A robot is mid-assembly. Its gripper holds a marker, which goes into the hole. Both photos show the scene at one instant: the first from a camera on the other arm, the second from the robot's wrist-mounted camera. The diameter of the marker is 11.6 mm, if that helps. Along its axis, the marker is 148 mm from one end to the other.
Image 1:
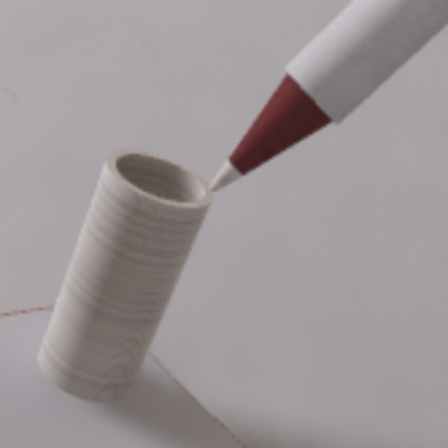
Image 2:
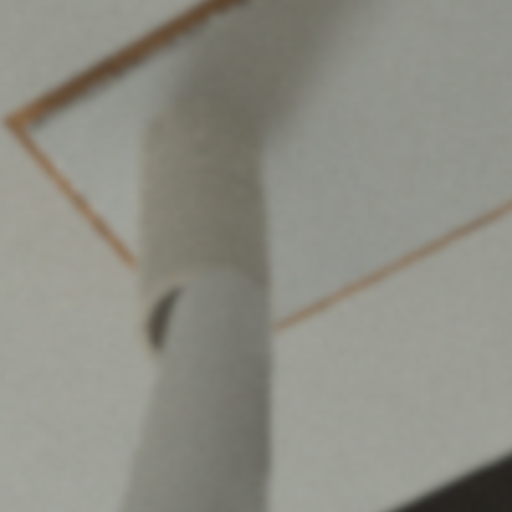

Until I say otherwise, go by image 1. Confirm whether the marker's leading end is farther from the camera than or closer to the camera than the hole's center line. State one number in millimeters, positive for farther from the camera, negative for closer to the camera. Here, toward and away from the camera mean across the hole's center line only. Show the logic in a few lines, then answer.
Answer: Image 1: leading end at (211, 190), hole at (160, 177)
Image 2: leading end at (227, 286), hole at (205, 328)
Let g be the gap along the axis, d the offset away from image 1's camera, and s the offset to the right in image 1
s ≈ 8.2 mm
In image 1 it looks 1.0 mm out along the axis: 0.92 g + 0.38 d - 0.01 s = 1.0
In image 2 it looks 2.9 mm across the axis (right is positive): -0.95 d + 0.32 s = 2.9
Solving: g = 1.3 mm, d = -0.3 mm
Answer: -0.3
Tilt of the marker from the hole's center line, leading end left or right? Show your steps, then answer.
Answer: Leading end at (211, 190)
30 mm back along its center line: (363, 47)
If it were straight, that would be at (290, 2)
The difference has a component of 87.6 px right
At about 7.05 px/mm, that's 87.6 / 7.05 = 12.4 mm
Its tail end leans asin(12.4 / 30) = 24° that way, so its leading end points left
Answer: Left
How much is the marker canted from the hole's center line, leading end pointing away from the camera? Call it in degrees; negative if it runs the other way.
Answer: -12
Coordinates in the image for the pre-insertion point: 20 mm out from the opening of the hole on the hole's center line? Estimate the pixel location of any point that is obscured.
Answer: (206, 57)
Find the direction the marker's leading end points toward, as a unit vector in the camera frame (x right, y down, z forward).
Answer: [-0.69, 0.64, 0.33]
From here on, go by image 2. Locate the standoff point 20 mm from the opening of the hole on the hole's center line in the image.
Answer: (209, 437)
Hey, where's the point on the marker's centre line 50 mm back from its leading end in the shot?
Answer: (213, 388)
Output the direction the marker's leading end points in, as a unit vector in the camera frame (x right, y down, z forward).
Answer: [0.07, -0.11, 0.99]
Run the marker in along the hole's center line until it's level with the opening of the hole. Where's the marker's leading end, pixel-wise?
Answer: (227, 279)
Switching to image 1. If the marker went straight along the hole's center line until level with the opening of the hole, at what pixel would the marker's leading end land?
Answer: (208, 197)
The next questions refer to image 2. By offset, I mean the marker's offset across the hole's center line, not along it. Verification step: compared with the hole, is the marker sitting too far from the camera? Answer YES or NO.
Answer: NO
